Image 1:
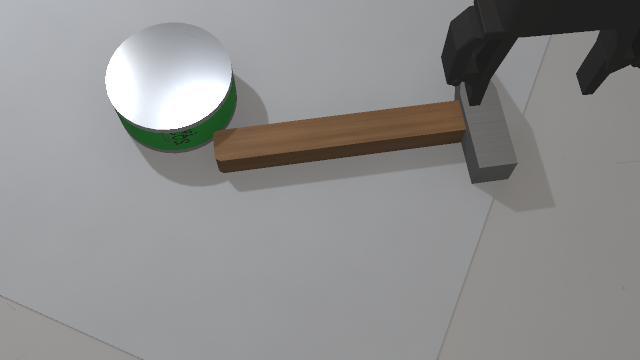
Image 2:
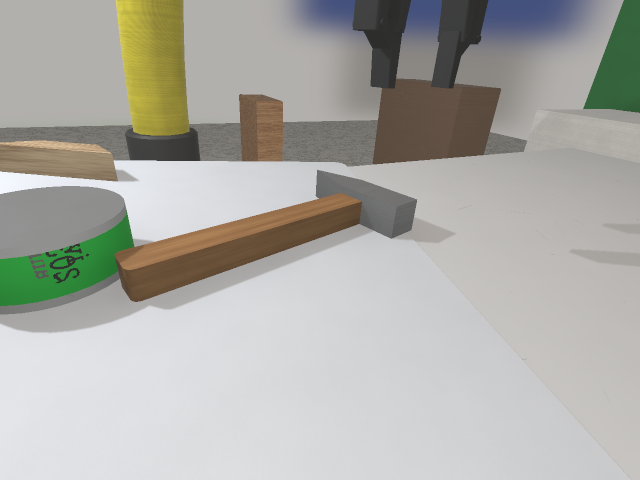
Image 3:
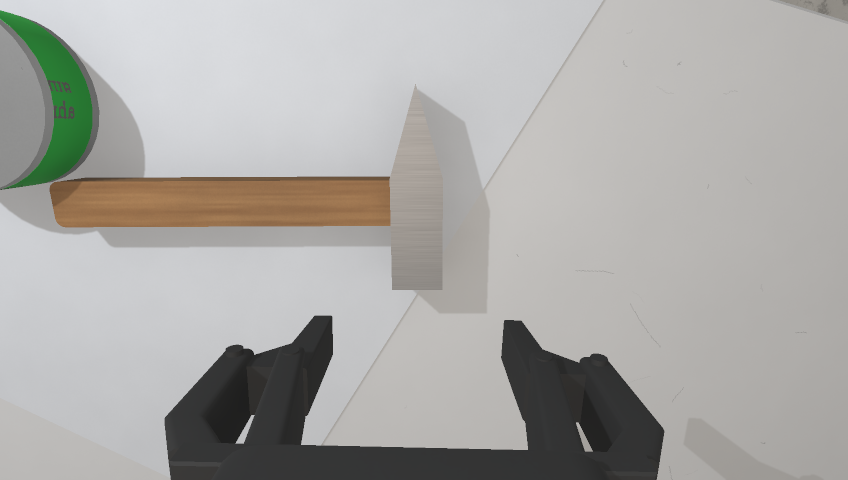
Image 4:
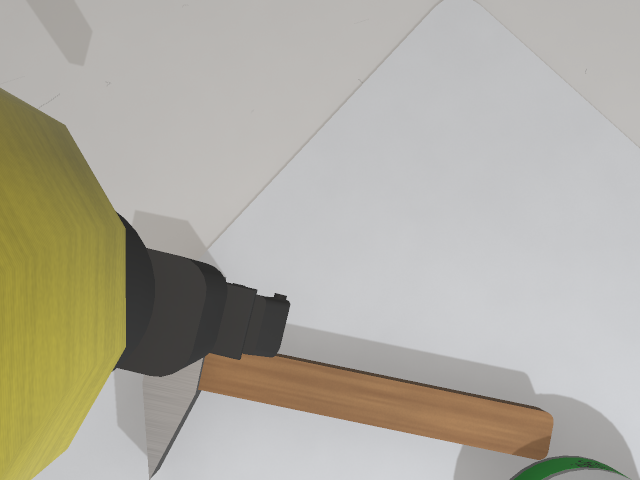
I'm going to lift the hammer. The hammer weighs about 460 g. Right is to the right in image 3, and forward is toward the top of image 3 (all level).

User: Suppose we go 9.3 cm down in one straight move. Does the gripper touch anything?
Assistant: No
